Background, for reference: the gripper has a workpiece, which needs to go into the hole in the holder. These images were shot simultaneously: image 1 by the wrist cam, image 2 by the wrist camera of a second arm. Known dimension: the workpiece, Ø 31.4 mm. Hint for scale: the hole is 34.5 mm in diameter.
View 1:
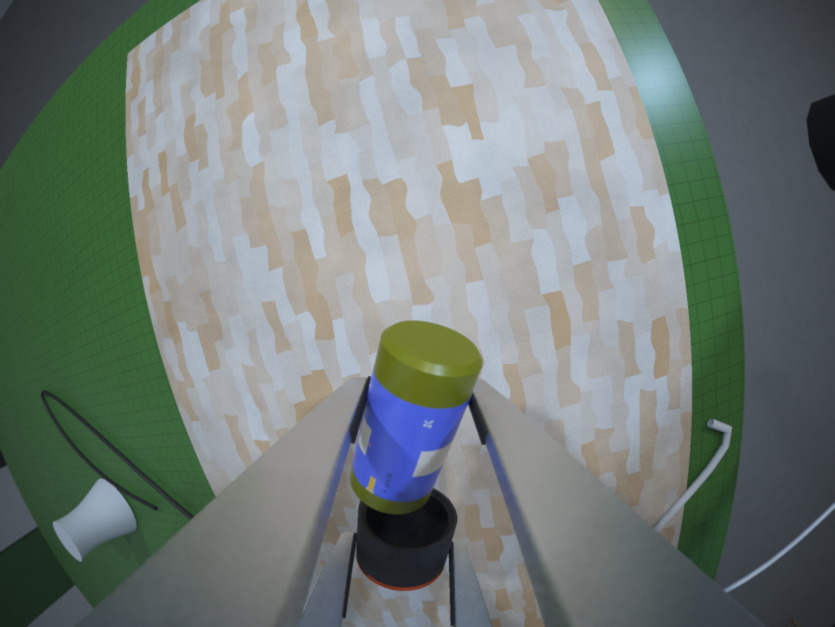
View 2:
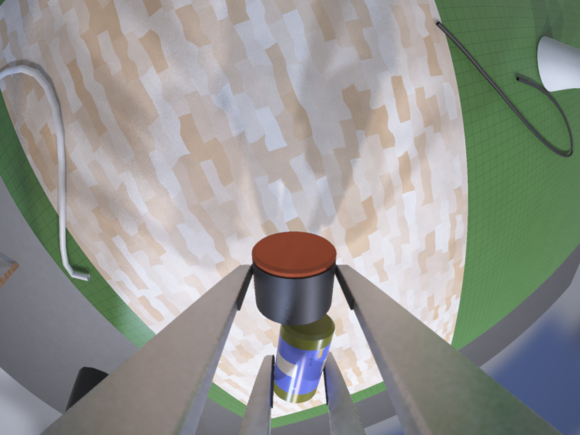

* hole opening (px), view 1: (408, 512)
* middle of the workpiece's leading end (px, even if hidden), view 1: (389, 485)
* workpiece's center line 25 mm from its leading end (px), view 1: (404, 439)
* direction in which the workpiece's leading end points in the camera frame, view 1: [-0.25, 0.90, 0.36]
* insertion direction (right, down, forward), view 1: [-0.12, 0.96, 0.26]
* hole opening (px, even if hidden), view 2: (293, 298)
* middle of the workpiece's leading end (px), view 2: (308, 320)
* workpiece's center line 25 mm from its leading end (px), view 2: (302, 350)
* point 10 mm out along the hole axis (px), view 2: (293, 312)
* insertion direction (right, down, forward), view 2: [0.00, -0.93, -0.36]
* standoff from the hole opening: 15.4 mm
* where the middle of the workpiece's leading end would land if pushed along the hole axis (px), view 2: (310, 299)
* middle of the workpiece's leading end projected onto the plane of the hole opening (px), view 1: (386, 511)
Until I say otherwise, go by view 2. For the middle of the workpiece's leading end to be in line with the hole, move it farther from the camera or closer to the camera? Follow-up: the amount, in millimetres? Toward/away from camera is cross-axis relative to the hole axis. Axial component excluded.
0.4 mm farther
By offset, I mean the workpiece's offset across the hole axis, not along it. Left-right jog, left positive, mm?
8.8 mm
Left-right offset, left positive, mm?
-8.8 mm
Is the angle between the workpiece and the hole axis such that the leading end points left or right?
right
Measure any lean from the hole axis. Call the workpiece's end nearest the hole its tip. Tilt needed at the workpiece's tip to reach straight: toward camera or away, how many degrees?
Toward, 7°
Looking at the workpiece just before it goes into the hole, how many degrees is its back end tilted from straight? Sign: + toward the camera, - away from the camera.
+7°
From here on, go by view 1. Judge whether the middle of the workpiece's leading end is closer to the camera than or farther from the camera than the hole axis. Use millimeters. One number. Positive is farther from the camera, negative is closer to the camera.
-1.4
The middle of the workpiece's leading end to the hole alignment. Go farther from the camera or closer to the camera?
farther
